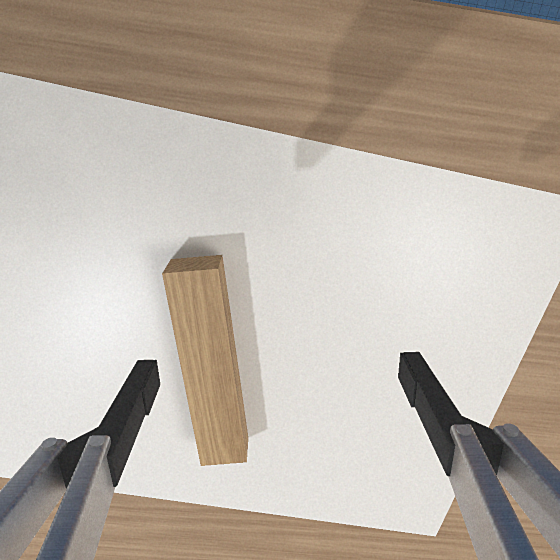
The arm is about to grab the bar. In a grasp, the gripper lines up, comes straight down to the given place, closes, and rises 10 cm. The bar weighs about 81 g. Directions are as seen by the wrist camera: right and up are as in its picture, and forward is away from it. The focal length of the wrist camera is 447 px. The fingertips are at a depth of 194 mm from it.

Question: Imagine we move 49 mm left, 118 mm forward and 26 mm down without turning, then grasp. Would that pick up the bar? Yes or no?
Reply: Yes
